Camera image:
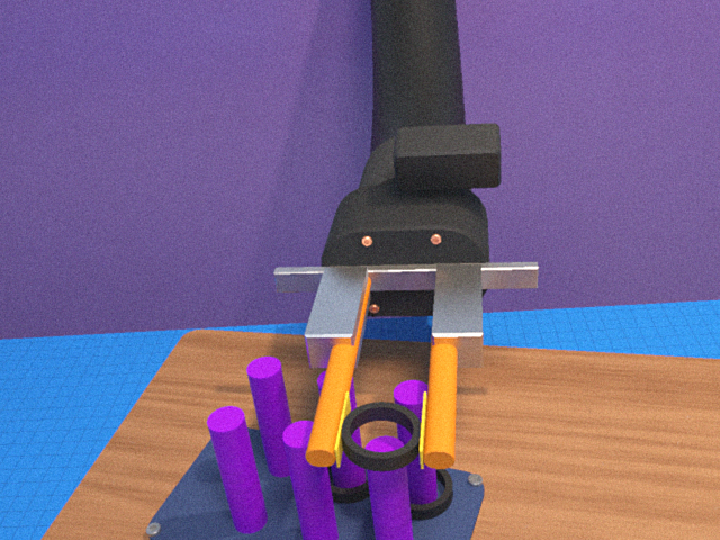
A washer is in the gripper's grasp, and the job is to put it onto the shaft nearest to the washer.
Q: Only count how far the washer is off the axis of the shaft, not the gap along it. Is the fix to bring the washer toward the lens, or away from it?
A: Away from the lens, 3.9 mm.
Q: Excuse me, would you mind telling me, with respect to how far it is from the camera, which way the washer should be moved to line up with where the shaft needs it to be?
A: Farther from the camera
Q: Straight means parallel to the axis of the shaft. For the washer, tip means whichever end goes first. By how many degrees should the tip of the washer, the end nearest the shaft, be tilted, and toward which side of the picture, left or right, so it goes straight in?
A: 4° to the right
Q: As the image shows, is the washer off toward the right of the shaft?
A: No
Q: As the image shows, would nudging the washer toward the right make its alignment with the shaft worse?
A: No
